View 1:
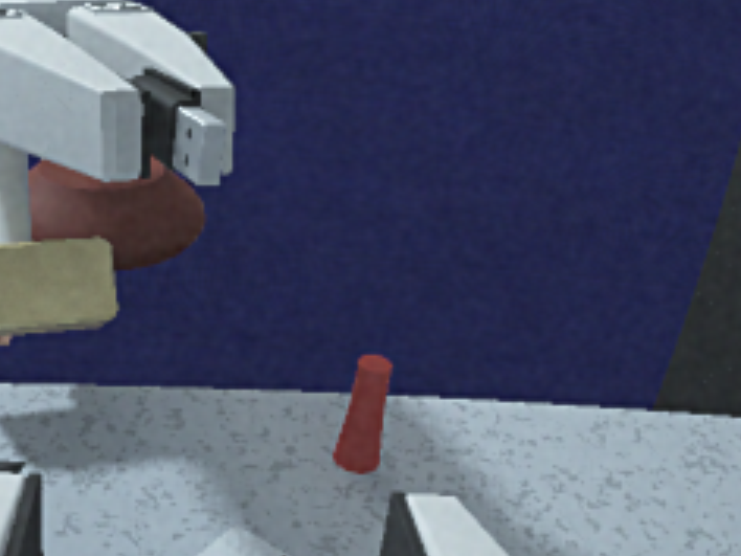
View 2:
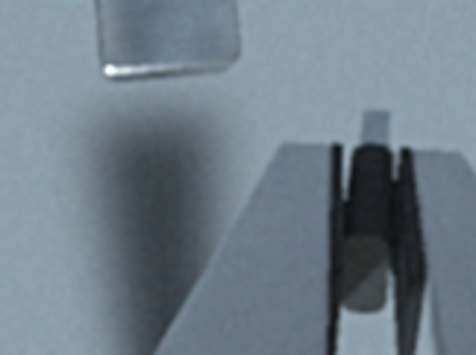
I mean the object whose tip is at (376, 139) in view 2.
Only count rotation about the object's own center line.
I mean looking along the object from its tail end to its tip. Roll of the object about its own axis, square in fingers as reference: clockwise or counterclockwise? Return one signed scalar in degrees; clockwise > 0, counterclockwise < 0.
-3
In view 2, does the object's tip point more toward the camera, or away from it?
Away
